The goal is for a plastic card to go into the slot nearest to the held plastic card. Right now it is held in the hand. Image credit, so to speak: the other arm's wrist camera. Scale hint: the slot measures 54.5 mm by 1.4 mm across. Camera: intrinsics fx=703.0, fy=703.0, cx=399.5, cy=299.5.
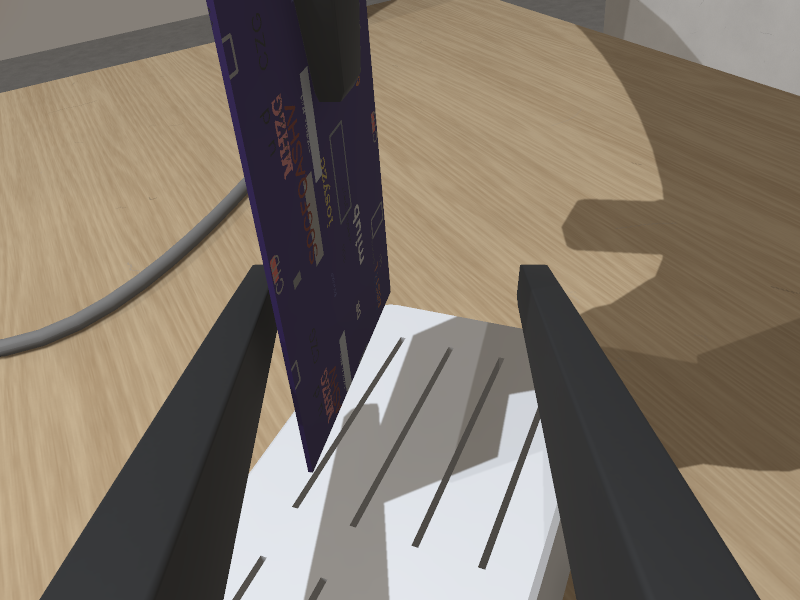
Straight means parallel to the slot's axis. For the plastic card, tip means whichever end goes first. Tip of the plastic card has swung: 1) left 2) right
1

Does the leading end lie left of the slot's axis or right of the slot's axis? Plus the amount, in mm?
Right, 1.6 mm

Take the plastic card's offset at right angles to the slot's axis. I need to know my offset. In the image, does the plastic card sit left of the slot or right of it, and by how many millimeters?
Right of it, 1.6 mm

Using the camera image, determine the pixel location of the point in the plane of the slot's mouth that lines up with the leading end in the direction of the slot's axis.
(365, 424)

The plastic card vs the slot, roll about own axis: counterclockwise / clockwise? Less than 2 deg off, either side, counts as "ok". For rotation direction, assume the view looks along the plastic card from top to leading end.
Counterclockwise

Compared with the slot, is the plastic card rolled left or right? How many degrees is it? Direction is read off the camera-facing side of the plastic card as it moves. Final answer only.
Right, 9 deg

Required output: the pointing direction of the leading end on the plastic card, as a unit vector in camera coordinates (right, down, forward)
[0.06, 0.79, 0.61]

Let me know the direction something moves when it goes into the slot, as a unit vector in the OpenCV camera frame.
[0.10, 0.80, 0.60]

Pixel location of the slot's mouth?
(355, 412)

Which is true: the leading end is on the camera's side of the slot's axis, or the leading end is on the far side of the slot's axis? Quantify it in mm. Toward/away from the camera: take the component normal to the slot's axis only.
Camera's side, 4.2 mm

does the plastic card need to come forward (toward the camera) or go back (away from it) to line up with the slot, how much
back, 4.2 mm

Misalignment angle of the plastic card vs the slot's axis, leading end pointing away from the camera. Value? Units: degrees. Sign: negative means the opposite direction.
+1

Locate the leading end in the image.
(355, 369)

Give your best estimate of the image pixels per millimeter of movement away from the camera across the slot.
3.2

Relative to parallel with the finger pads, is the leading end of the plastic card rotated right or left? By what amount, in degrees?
Left, 3 deg
